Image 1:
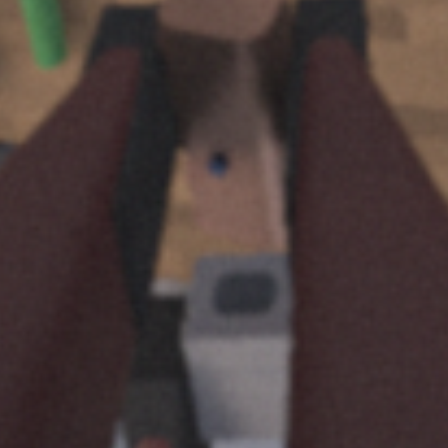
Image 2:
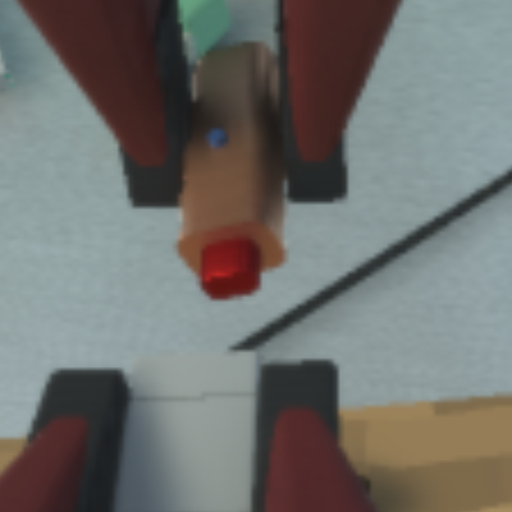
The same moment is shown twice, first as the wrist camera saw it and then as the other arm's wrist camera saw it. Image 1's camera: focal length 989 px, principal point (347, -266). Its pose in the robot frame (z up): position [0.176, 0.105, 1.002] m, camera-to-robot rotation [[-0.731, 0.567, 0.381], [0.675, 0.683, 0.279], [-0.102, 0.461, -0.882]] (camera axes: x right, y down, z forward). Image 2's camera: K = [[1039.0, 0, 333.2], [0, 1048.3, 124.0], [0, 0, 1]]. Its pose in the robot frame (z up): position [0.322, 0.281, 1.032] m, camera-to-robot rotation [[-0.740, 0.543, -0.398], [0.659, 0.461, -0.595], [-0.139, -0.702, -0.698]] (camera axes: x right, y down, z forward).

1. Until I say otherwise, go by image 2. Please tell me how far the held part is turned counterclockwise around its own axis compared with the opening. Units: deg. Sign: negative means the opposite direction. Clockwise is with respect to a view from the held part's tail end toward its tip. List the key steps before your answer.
Across its tip, its midline runs from (204, 292) to (256, 280)
Matched to the opening, that would run from (201, 287) to (258, 285)
So it's rolled about 18° clockwise
=> -18
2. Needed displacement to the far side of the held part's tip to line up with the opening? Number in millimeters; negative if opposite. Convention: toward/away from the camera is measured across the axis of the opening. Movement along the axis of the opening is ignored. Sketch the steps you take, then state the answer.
Image 2: tip at (230, 286), opening at (202, 384)
Image 1: tip at (255, 227), opening at (244, 293)
Let g be the gap along the axis, d the offset away from image 2's camera, and s the offset to the right in image 2
s ≈ 3.0 mm
In image 2 it looks 14.5 mm out along the axis: 0.81 g - 0.59 d + 0.01 s = 14.5
In image 1 it looks 8.2 mm out along the axis: 0.62 g + 0.78 d - 0.05 s = 8.2
Solving: g = 16.3 mm, d = -2.2 mm
=> 2.2
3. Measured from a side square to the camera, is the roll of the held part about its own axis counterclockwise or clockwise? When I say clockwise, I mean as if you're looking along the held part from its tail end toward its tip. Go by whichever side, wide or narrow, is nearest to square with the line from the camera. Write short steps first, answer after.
Across its tip, its midline runs from (204, 292) to (256, 280)
Square to the camera, that would run from (201, 285) to (258, 287)
So it's rolled about 25° clockwise
=> clockwise
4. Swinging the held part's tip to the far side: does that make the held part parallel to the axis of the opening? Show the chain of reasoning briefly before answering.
Tip at (230, 286)
30 mm back along its center line: (237, 138)
If it were straight, that would be at (238, 153)
The difference has a component of 16.4 px to the near side
At about 4.39 px/mm, that's 16.4 / 4.39 = 3.7 mm
Its tail end leans asin(3.7 / 30) = 7° that way, so its tip points to the far side
=> no
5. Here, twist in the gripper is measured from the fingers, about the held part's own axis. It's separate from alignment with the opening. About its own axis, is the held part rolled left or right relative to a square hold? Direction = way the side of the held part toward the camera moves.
left
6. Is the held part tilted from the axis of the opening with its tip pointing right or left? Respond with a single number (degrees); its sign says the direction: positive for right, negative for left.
1
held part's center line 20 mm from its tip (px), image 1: (242, 138)
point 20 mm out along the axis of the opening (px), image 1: (232, 199)
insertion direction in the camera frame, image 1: [0.05, 0.92, 0.39]
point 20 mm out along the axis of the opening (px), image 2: (211, 276)
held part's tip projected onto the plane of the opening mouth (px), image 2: (224, 375)
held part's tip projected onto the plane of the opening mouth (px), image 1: (264, 303)
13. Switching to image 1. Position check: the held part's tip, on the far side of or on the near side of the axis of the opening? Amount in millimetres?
2.4 mm to the near side
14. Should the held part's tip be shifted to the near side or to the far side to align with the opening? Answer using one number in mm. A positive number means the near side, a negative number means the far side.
-2.4
